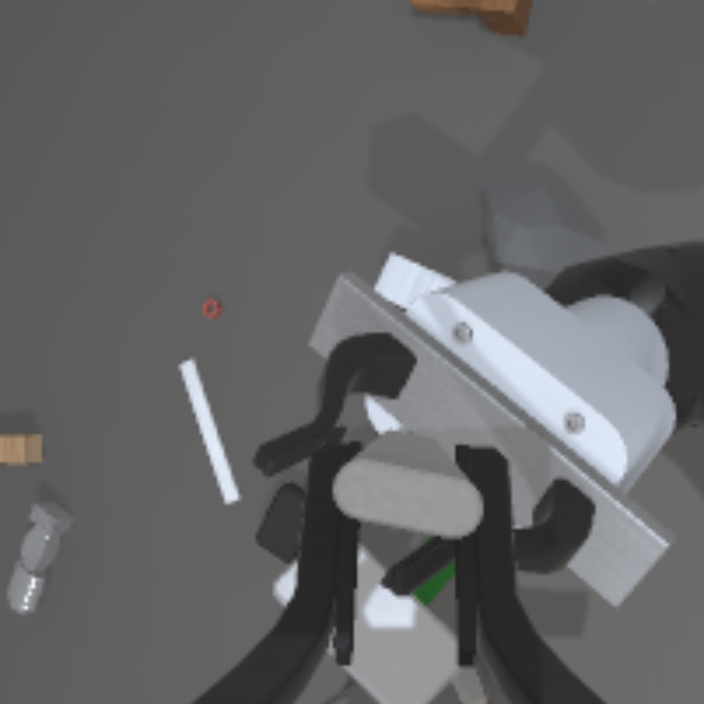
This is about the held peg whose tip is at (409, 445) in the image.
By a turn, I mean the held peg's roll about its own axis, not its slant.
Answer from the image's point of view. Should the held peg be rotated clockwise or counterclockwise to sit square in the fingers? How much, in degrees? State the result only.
Counterclockwise, 10°
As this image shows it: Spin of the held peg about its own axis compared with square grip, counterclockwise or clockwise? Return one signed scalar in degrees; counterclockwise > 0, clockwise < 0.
-10
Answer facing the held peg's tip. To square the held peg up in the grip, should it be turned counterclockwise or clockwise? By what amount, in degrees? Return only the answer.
Clockwise, 10°
